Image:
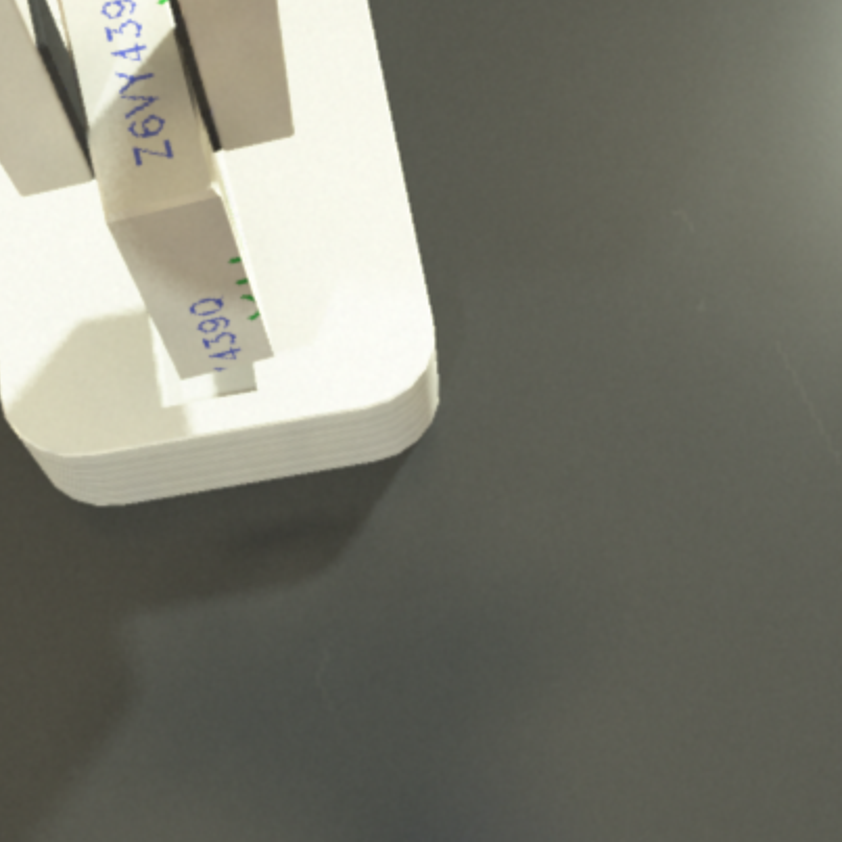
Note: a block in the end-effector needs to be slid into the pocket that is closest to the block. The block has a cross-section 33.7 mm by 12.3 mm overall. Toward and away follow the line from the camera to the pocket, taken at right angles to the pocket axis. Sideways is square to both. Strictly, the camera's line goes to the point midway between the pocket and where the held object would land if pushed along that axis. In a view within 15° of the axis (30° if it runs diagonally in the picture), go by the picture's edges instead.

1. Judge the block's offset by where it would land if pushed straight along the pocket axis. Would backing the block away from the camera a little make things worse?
No
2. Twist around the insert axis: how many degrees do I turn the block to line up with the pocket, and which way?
5°, clockwise
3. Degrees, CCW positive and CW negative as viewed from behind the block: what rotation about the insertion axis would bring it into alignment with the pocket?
-5°
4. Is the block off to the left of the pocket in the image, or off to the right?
It's off to the right.
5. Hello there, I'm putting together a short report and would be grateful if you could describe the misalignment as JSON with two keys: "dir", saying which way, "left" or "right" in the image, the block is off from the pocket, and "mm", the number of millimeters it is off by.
{"dir": "right", "mm": 2.5}
